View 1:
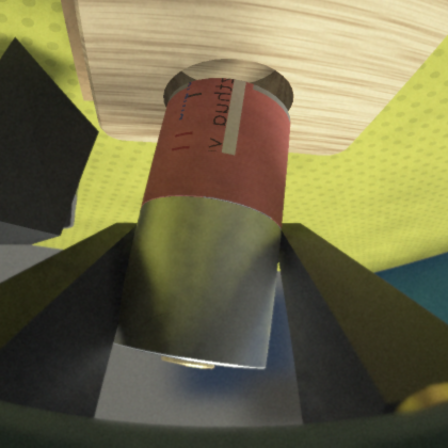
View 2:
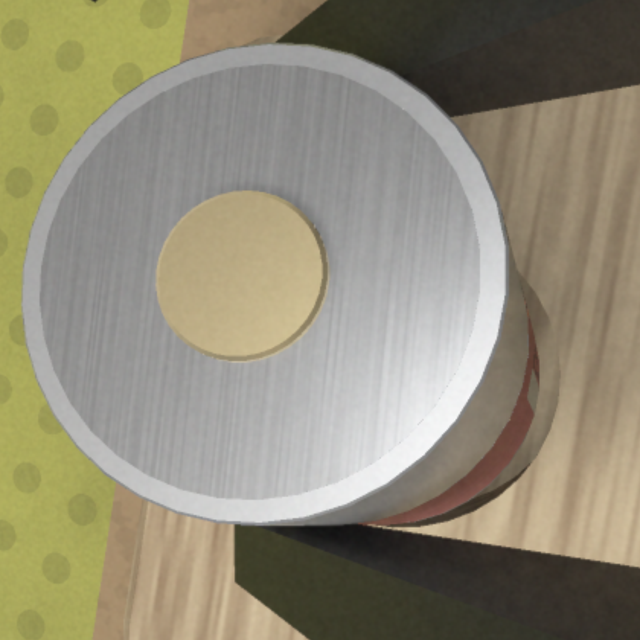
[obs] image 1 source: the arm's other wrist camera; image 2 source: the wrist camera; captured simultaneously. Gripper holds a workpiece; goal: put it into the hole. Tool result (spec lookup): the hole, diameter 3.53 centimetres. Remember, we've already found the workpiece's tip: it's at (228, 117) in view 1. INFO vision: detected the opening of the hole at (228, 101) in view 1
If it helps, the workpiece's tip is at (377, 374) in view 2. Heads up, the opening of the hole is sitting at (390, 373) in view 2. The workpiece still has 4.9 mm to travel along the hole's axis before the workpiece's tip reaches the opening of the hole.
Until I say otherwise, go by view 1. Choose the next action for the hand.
Tilt the workpiece's back end 8.4 degrees right and 2.2 degrees farther from the camera, pivoting on its tip. Then push it straight in.
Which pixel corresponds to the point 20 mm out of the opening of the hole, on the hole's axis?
(229, 167)
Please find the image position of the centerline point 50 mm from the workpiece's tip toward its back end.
(196, 309)
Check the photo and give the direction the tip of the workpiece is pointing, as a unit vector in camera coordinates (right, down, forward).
[0.14, -0.91, 0.40]
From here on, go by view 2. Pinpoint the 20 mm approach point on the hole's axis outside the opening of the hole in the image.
(354, 381)
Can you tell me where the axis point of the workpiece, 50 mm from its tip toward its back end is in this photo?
(278, 303)
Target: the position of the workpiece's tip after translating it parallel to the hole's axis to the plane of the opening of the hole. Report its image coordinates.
(385, 373)
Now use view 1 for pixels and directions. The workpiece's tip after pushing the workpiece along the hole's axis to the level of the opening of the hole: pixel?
(228, 102)
